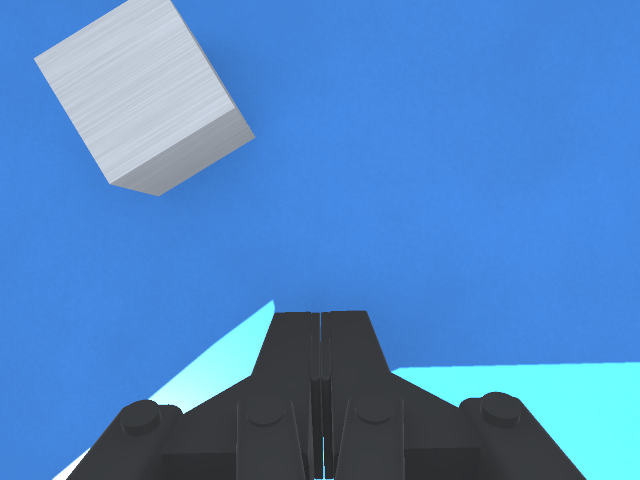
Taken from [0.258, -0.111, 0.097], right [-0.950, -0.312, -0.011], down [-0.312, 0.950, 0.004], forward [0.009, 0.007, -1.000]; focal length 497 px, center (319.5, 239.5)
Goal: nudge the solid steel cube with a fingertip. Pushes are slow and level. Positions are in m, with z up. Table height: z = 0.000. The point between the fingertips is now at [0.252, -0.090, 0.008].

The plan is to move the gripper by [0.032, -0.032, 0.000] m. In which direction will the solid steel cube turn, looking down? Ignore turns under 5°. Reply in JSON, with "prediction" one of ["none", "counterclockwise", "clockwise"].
{"prediction": "counterclockwise"}
